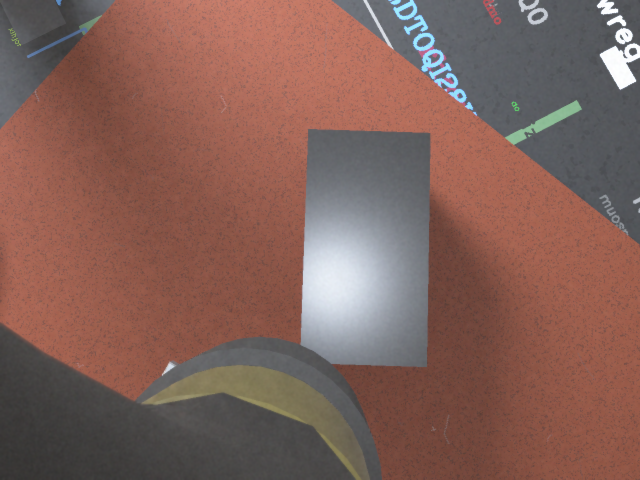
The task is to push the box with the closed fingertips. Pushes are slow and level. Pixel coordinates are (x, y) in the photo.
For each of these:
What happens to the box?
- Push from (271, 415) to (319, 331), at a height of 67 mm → It slides along with almost no turn.
